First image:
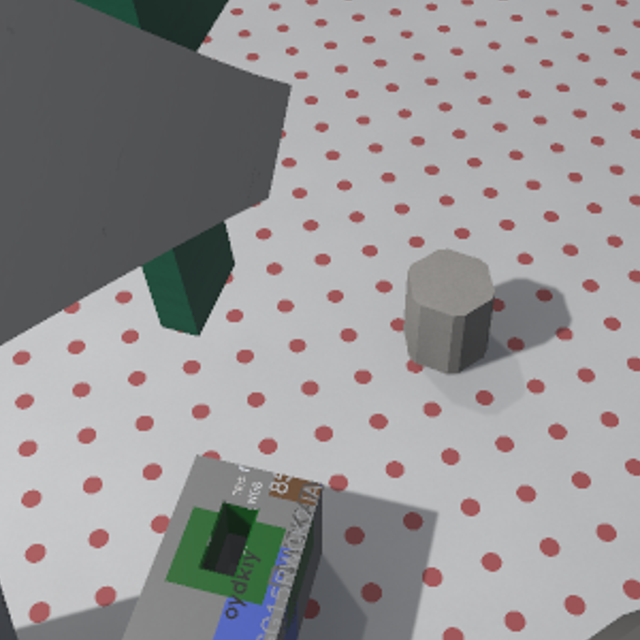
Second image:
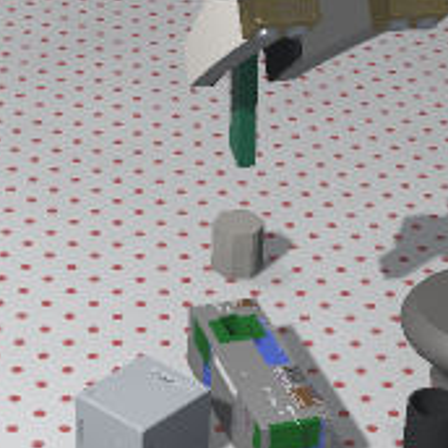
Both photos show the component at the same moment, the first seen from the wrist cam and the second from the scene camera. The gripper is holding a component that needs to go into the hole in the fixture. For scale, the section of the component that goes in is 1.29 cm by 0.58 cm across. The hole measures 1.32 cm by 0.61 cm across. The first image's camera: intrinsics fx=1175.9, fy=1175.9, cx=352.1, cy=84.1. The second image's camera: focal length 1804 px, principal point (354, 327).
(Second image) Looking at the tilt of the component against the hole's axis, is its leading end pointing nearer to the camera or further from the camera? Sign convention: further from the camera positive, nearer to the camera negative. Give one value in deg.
8
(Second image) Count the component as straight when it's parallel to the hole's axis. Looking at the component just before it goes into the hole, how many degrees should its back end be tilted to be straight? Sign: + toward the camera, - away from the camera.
-8°
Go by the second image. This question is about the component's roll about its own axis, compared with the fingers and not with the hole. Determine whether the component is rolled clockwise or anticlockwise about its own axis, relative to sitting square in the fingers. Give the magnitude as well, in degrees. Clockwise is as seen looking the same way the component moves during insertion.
2 degrees clockwise
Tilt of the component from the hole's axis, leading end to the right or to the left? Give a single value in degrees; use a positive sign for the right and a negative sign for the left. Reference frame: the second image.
1
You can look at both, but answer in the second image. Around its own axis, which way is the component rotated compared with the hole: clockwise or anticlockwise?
clockwise
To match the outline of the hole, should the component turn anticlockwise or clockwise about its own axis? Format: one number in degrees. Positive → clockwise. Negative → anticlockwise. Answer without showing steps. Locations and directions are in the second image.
-5
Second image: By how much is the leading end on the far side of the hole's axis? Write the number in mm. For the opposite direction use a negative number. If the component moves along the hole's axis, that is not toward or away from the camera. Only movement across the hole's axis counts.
-2.6
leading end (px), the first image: (199, 294)
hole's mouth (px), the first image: (229, 537)
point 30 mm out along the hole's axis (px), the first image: (221, 438)
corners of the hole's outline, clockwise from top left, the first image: (225, 501), (257, 508), (234, 575), (201, 566)
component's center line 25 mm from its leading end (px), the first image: (166, 180)
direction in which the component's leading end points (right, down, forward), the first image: [0.08, 0.71, 0.70]
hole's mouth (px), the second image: (233, 324)
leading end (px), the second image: (242, 155)
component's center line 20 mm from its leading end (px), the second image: (243, 105)
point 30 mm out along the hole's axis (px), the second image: (236, 250)
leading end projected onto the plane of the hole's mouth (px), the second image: (233, 328)
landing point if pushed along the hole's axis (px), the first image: (221, 549)
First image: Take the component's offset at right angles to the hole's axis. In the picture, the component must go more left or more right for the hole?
More right
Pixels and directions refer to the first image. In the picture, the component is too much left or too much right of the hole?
Too much left
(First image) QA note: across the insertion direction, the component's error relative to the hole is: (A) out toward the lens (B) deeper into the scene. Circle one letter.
A
